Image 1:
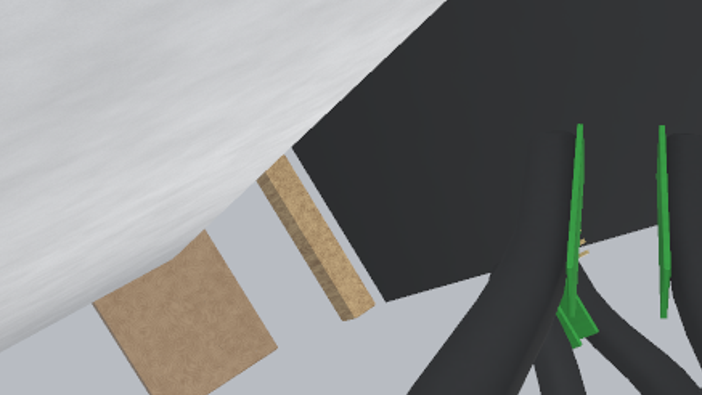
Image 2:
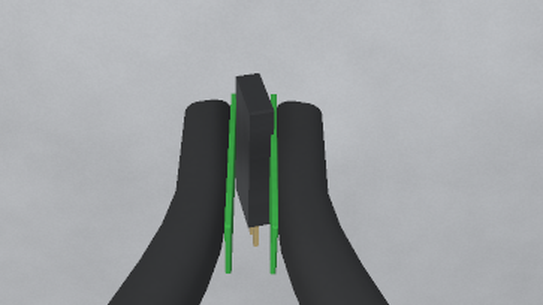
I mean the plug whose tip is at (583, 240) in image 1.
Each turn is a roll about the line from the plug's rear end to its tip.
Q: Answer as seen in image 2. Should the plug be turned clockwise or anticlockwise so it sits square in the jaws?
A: clockwise
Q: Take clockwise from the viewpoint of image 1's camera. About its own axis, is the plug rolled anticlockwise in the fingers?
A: no
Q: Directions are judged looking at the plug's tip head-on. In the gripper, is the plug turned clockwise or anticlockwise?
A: clockwise
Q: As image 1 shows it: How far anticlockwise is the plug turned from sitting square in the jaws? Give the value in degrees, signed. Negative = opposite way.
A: -14.5
